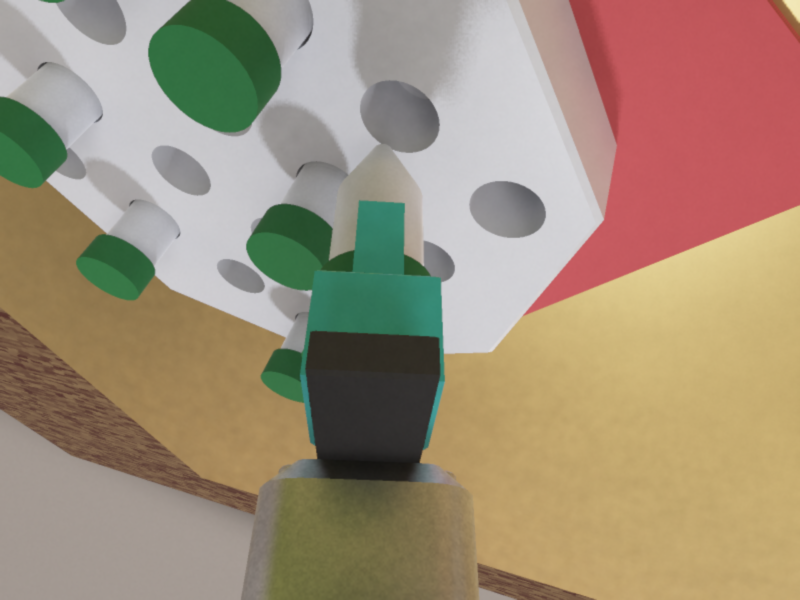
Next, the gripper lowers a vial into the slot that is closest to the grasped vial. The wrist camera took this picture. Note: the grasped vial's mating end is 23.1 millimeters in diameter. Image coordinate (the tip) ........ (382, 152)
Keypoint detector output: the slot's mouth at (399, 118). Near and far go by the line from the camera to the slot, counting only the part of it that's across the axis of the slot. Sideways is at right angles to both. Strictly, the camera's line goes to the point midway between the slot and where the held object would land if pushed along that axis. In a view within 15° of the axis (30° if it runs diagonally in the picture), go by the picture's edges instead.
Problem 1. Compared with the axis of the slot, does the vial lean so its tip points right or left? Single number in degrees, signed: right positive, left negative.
-15
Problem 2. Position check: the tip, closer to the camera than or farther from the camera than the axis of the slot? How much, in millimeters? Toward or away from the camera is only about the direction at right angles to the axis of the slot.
farther, 4 mm
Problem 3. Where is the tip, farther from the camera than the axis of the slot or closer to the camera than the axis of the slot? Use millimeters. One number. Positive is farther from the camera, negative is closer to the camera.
4
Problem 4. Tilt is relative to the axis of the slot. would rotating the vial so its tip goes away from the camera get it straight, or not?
no
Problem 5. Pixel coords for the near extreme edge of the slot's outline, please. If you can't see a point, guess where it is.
(415, 87)
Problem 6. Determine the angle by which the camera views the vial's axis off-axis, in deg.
38 degrees
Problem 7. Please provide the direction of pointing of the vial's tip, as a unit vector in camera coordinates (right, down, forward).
[0.02, -0.79, 0.61]
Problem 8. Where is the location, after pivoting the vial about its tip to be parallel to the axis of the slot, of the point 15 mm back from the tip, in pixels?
(364, 186)
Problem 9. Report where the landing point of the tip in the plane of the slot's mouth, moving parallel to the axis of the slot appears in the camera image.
(394, 128)
